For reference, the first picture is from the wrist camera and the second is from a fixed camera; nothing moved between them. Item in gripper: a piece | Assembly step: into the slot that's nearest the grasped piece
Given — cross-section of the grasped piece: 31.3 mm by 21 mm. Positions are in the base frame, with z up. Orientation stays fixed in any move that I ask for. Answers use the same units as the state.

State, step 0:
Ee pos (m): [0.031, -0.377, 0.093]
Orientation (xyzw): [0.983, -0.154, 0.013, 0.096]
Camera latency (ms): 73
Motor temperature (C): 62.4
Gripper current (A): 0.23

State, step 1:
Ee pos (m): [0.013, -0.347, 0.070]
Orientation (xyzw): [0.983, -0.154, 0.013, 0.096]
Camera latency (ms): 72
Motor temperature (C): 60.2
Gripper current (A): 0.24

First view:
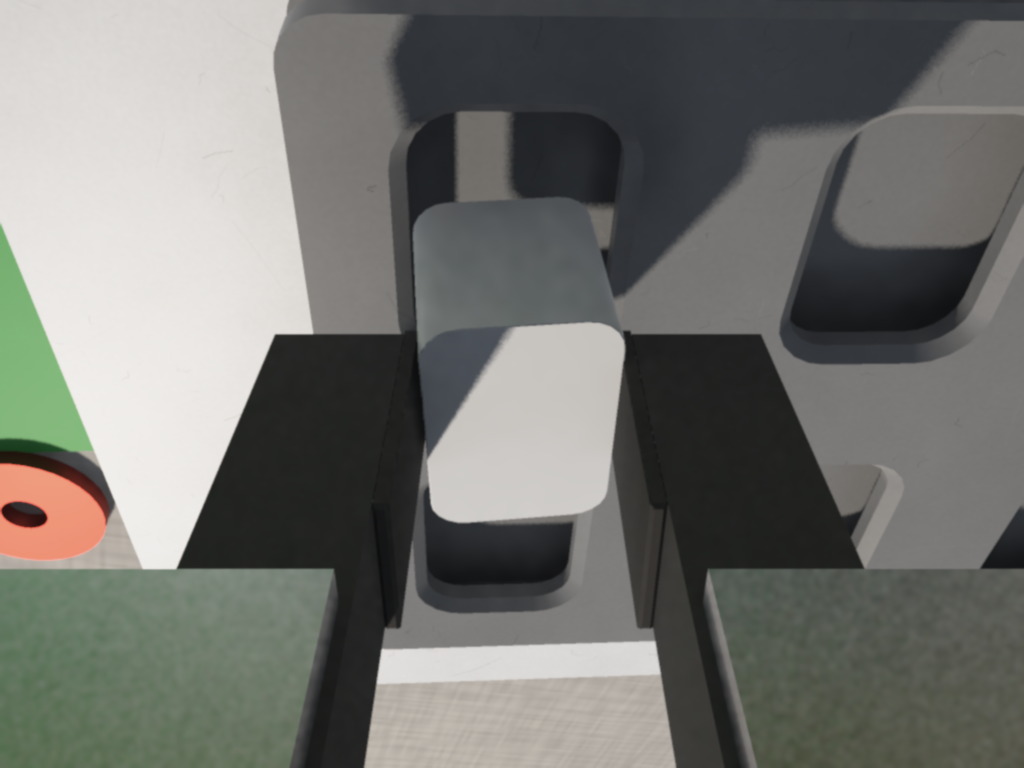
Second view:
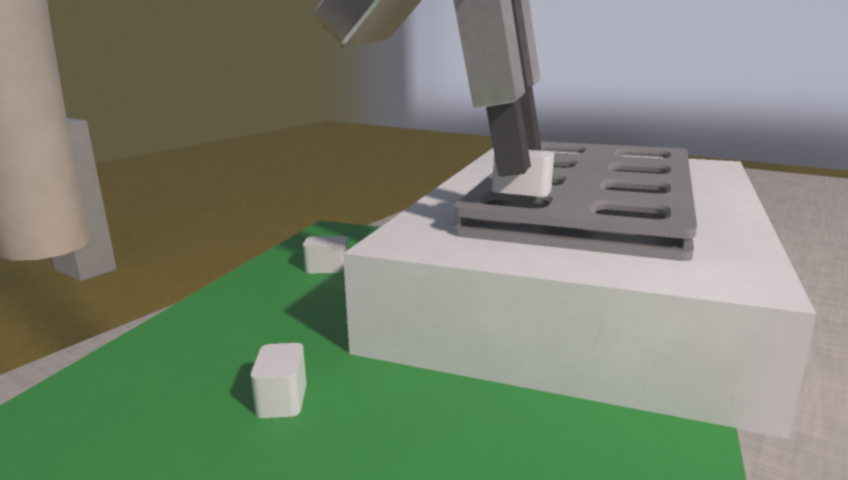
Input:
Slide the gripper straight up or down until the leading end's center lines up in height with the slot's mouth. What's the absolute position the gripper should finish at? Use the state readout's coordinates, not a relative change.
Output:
[0.013, -0.347, 0.064]

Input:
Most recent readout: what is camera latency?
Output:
72 ms

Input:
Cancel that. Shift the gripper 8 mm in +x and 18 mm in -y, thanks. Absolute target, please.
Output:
[0.021, -0.365, 0.070]
